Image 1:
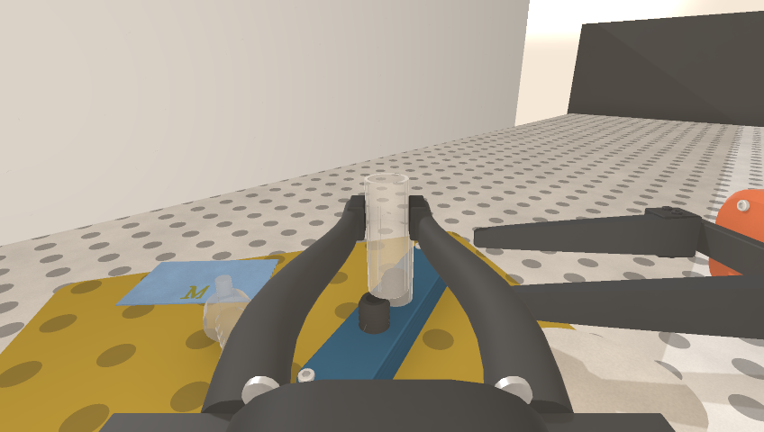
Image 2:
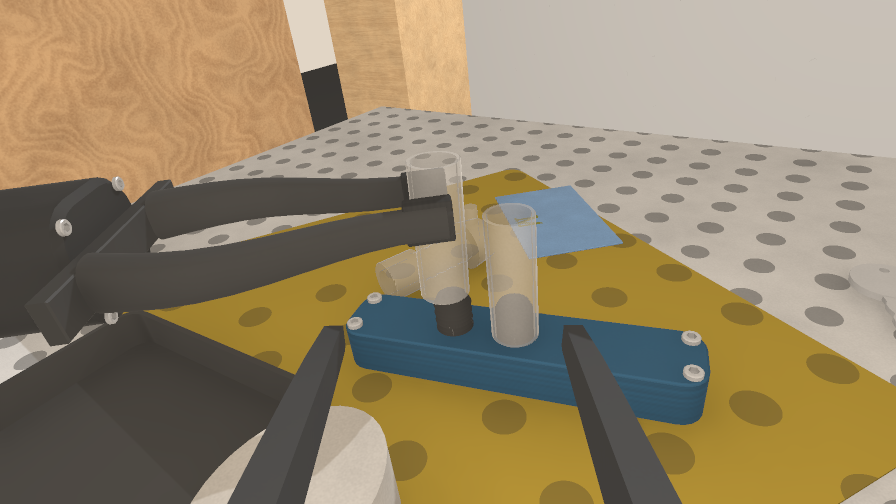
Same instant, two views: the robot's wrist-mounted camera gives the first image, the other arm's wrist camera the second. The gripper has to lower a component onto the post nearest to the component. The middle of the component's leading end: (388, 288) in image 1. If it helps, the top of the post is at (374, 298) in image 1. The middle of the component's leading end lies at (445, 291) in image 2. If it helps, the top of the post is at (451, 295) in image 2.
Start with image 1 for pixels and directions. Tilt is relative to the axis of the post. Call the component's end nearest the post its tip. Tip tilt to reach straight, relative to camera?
2° away from the camera.
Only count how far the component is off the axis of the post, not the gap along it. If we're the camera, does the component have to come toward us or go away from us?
away from us
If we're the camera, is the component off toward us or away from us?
toward us
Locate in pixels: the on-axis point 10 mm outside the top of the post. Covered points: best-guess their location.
(373, 279)
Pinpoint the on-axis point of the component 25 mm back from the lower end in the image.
(387, 237)
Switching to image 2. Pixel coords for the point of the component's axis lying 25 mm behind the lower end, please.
(439, 231)
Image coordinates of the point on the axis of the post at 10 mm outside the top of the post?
(448, 273)
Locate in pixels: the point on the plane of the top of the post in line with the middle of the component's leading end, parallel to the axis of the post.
(447, 305)
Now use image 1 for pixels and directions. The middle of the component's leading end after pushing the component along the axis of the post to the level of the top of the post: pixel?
(388, 300)
